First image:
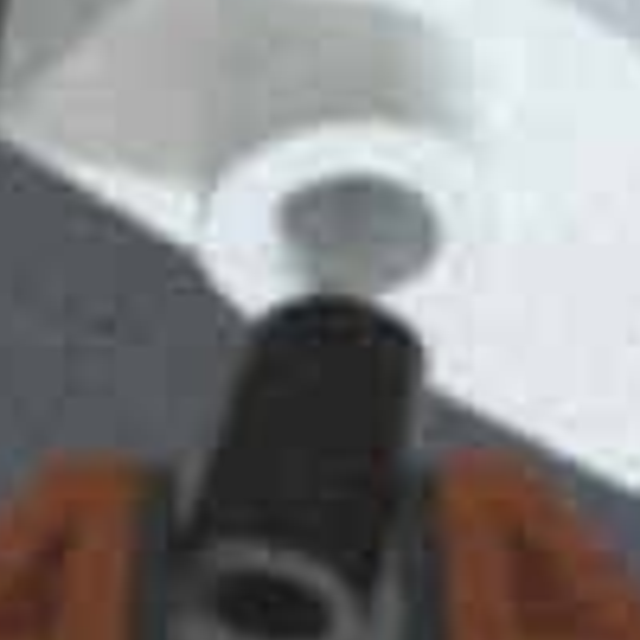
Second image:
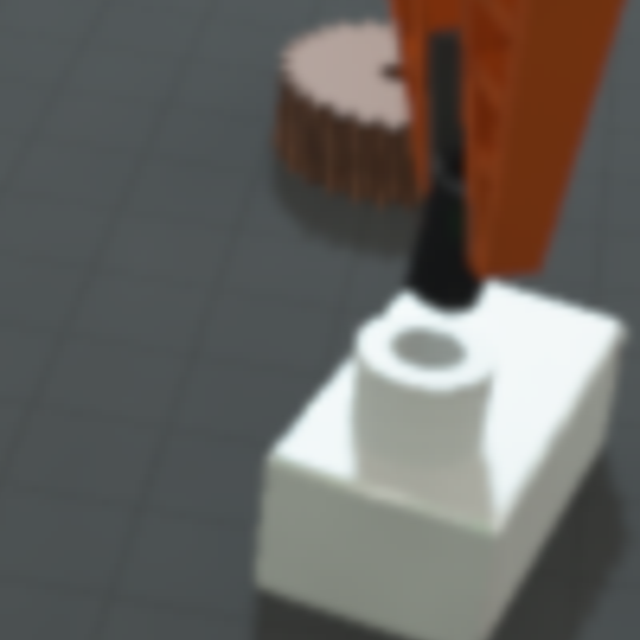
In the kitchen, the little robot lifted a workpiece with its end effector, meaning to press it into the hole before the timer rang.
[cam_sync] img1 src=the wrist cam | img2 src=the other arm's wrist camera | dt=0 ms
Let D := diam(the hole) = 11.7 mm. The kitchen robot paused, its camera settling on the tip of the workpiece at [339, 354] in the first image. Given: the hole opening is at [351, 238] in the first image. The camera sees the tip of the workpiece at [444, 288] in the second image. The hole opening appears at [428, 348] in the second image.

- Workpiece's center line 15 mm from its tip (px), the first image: [289, 530]
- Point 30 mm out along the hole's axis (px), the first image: [363, 580]
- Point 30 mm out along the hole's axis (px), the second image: [456, 160]
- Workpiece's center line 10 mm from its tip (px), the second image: [459, 233]
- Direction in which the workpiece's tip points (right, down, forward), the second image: [-0.27, 0.75, 0.60]
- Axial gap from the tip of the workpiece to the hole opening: 10 mm
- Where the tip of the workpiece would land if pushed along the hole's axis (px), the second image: [434, 352]
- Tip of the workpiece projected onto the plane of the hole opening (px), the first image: [336, 245]
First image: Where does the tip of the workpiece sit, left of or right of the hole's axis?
Left
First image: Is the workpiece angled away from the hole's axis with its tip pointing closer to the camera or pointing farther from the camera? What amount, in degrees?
1 deg closer
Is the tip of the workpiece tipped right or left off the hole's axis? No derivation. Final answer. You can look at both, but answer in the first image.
Right
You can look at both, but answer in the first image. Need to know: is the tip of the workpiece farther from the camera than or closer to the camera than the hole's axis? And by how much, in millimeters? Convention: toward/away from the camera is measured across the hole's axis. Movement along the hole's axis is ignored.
1 mm farther
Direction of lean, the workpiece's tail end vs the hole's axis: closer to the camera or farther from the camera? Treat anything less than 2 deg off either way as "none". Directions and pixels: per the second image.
Closer
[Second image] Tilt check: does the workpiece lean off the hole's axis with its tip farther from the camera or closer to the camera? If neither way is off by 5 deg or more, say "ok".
Farther
